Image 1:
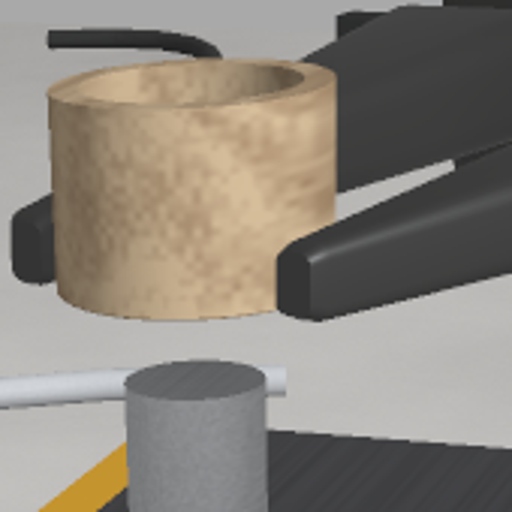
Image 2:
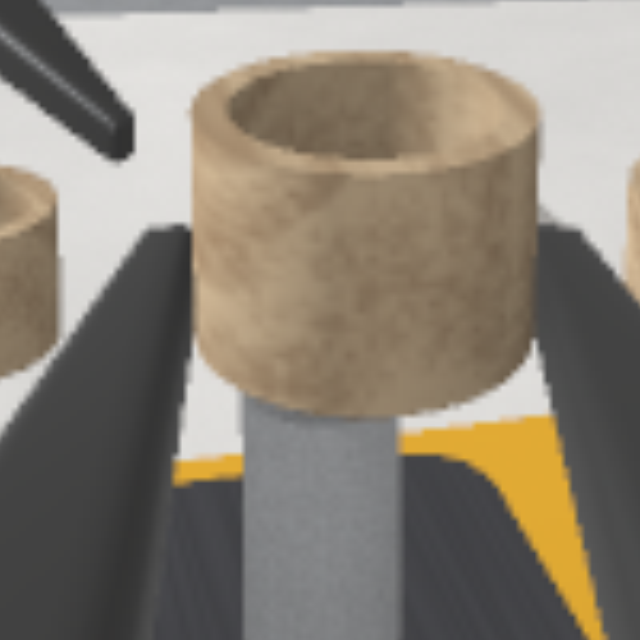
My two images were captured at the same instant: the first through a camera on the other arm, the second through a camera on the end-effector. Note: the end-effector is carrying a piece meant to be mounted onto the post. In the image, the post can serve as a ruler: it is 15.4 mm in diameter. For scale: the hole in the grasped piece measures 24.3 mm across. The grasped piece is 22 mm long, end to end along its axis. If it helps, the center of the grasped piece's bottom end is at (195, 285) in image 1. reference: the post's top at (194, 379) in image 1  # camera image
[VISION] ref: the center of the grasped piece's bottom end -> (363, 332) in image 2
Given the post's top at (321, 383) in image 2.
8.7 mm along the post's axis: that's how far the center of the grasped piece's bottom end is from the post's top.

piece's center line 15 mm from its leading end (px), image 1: (192, 148)
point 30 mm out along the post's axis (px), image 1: (187, 100)
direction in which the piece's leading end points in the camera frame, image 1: [0.06, 0.91, 0.41]
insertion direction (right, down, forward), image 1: [0.06, 0.91, 0.41]
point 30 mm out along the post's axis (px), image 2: (321, 89)
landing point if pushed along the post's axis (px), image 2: (362, 417)
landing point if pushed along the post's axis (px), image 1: (197, 361)

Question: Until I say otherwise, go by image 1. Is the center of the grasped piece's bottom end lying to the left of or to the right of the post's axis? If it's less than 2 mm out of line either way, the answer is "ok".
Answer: ok

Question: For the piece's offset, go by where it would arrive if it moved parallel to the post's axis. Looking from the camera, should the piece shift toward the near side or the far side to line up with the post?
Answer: Near side

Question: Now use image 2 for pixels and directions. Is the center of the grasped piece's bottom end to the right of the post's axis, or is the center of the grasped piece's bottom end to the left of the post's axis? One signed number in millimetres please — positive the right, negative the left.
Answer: 4

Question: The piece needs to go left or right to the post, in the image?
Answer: Left
